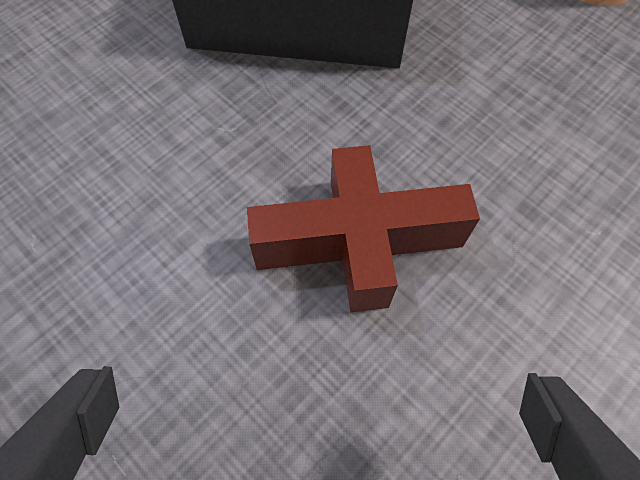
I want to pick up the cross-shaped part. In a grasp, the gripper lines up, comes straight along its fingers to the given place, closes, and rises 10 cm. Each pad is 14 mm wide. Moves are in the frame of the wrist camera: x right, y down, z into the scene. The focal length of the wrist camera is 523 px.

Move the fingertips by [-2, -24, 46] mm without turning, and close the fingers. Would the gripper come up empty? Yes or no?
Yes

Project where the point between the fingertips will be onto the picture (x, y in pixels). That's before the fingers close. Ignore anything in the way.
[315, 285]

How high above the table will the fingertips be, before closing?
26 mm

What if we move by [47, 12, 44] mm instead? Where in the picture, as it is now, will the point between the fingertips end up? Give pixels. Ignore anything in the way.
[451, 388]

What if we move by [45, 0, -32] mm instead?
[534, 434]

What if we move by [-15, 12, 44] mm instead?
[277, 386]

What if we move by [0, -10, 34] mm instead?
[318, 329]

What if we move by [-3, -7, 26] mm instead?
[310, 345]

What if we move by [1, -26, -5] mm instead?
[321, 293]

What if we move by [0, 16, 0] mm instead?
[319, 449]
